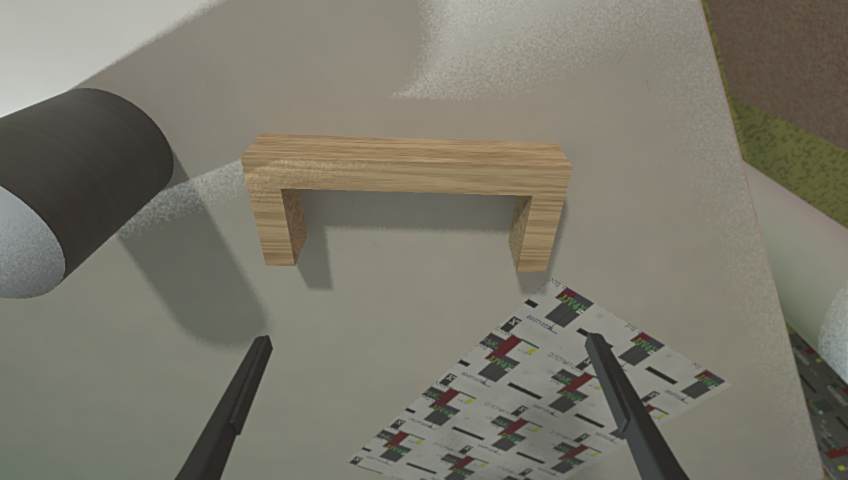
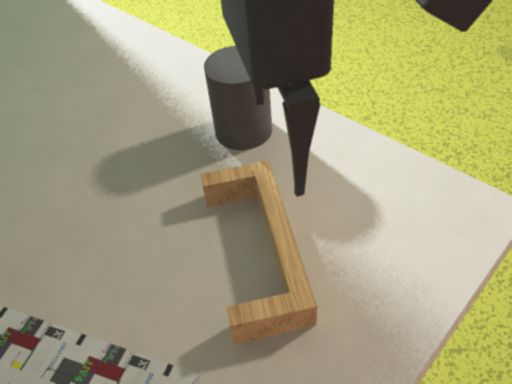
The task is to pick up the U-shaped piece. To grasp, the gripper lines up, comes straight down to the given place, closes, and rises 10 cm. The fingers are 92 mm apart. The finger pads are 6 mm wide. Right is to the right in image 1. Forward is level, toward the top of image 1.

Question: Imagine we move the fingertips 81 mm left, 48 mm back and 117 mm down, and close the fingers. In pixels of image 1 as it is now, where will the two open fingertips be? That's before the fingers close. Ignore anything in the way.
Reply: [211, 242] and [366, 241]

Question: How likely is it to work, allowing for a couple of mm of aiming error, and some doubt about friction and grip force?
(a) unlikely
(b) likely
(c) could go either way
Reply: b

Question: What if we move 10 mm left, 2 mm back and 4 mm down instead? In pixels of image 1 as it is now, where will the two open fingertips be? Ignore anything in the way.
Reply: [243, 336] and [546, 333]

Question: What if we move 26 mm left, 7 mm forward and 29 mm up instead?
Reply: [113, 418] and [518, 415]
